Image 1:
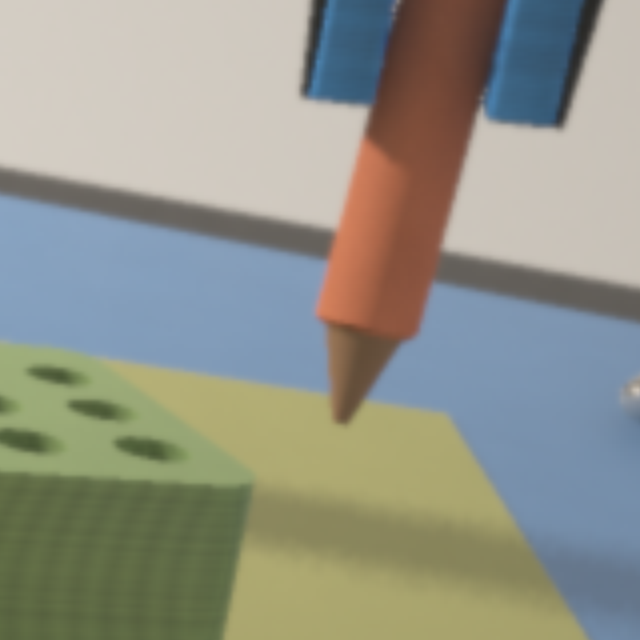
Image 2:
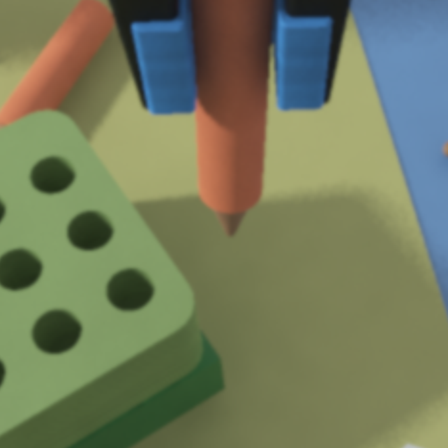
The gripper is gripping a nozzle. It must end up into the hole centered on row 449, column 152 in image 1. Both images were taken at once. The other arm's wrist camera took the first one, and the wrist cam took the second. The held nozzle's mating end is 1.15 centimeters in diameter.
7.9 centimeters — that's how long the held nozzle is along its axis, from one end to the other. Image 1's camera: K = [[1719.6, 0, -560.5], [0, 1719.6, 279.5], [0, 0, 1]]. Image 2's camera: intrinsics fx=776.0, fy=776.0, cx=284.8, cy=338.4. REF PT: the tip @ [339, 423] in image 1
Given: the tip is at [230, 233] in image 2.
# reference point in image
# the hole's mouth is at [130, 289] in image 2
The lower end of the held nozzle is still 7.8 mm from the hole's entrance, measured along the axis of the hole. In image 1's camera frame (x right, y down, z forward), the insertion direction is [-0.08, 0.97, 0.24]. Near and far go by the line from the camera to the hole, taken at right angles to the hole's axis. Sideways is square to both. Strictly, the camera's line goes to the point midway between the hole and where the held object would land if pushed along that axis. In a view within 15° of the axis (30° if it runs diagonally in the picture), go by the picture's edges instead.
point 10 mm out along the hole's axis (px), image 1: [162, 391]
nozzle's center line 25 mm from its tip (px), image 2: [231, 162]
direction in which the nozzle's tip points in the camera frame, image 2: [-0.07, 0.51, 0.86]
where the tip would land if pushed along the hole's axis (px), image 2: [231, 248]
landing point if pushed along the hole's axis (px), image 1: [330, 468]

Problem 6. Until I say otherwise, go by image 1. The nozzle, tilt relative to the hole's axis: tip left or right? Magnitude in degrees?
3 deg left

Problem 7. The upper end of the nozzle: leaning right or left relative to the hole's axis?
right

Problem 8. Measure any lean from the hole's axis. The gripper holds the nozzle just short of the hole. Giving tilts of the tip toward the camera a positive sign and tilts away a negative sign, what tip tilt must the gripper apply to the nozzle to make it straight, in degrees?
-8°

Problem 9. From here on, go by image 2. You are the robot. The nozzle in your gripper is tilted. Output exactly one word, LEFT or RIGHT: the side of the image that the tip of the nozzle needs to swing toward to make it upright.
RIGHT

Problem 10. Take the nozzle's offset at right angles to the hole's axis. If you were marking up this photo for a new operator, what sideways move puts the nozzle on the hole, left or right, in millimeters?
Left, 27.3 mm

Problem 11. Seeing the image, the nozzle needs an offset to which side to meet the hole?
The left
